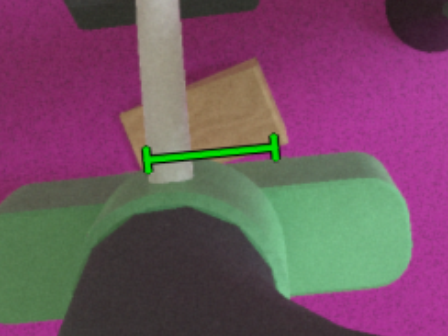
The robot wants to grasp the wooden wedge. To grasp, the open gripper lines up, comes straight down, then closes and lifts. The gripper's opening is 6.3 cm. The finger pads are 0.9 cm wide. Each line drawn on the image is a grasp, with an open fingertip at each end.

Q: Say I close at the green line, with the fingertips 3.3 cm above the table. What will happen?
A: A finger hits the wooden wedge on the way in.
